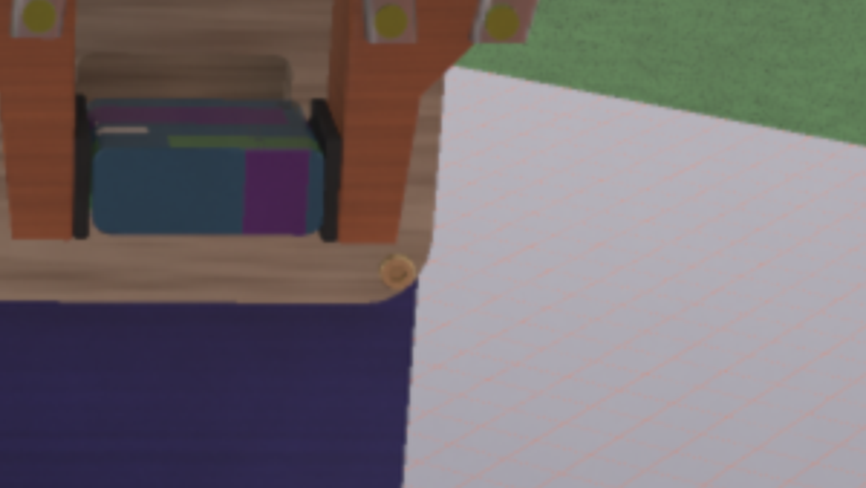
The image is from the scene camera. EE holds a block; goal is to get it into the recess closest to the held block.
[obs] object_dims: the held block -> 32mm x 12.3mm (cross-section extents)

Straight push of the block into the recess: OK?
Yes. It's lined up and straight, so guide it straight in.
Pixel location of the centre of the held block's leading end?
[193, 140]
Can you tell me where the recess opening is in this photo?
[183, 97]
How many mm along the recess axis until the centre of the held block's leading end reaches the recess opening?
23.7 mm
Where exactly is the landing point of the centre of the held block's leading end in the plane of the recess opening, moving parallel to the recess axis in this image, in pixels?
[182, 96]
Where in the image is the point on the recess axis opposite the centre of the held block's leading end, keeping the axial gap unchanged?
[194, 140]
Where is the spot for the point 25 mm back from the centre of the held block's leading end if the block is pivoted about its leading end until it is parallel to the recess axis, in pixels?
[206, 190]
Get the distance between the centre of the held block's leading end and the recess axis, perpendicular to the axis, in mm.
0.2 mm
